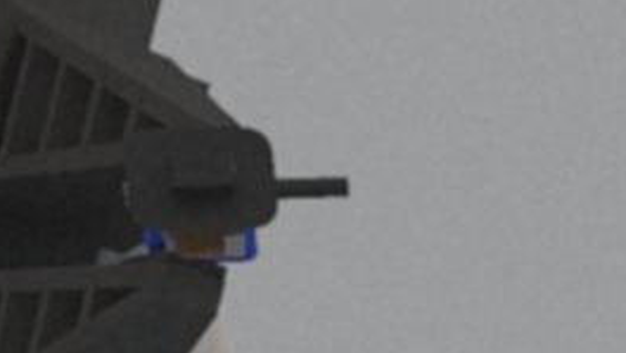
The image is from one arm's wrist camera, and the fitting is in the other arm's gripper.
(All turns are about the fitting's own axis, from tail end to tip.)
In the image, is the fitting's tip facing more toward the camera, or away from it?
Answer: toward

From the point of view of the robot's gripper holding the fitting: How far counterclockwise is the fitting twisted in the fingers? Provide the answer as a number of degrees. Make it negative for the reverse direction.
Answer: -18.3

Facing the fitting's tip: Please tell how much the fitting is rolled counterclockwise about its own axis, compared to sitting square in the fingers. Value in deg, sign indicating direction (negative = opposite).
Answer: 18.3
